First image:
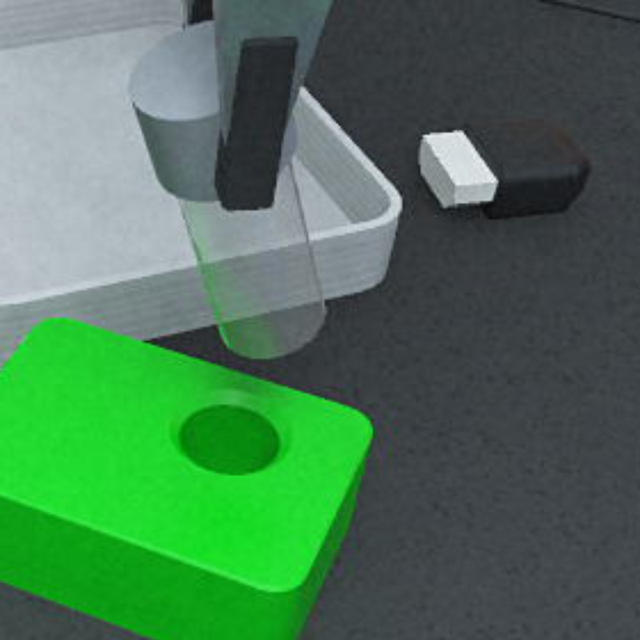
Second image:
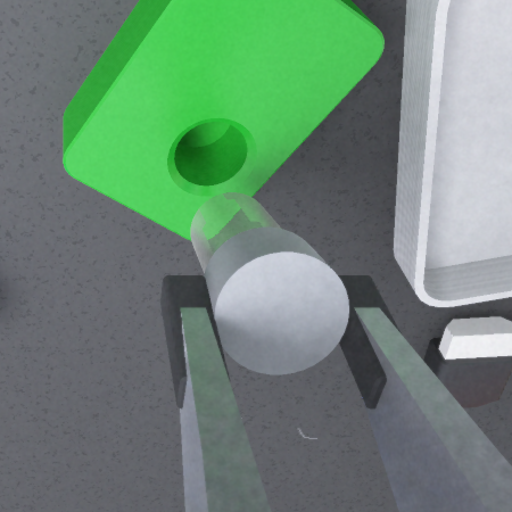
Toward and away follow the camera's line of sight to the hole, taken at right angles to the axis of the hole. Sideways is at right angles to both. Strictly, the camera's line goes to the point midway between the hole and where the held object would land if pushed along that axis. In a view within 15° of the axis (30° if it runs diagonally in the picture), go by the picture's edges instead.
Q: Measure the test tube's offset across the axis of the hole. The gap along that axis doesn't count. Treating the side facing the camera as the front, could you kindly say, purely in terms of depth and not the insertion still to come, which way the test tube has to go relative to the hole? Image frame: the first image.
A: Toward the front
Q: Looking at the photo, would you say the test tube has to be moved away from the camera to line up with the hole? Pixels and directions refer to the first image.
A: No
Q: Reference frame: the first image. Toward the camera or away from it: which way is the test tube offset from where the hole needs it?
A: Away
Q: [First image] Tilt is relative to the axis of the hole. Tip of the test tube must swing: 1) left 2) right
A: 1
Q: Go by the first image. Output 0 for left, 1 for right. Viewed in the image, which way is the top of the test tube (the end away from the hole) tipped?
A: 0
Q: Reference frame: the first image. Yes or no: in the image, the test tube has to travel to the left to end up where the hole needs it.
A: Yes
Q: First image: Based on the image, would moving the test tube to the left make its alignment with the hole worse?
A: No
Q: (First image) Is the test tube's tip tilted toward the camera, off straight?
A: No.
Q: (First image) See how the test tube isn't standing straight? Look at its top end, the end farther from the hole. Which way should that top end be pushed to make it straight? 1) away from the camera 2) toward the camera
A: 1
